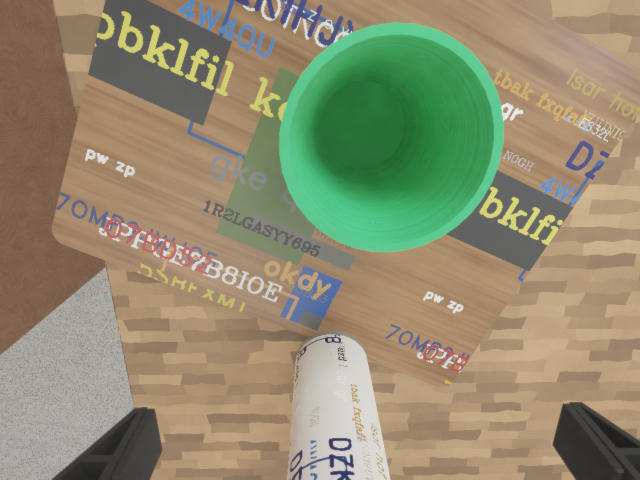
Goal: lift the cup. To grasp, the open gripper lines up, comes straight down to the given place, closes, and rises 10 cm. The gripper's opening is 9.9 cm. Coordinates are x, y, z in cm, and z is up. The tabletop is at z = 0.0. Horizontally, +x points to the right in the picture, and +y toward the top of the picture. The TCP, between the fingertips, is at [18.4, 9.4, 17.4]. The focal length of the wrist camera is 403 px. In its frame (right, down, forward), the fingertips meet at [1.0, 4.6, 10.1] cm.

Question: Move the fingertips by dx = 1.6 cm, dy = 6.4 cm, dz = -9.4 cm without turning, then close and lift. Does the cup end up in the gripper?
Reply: Yes

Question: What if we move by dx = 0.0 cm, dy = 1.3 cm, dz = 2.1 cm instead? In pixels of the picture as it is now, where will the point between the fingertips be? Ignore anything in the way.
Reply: [371, 456]

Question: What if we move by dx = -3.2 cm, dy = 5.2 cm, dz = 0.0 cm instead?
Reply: [211, 228]

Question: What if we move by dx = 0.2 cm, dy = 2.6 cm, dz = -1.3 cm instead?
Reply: [364, 307]

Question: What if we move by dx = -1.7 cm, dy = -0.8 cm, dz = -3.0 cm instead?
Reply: [296, 372]

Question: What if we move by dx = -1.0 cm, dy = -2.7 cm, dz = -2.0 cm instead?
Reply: [317, 444]
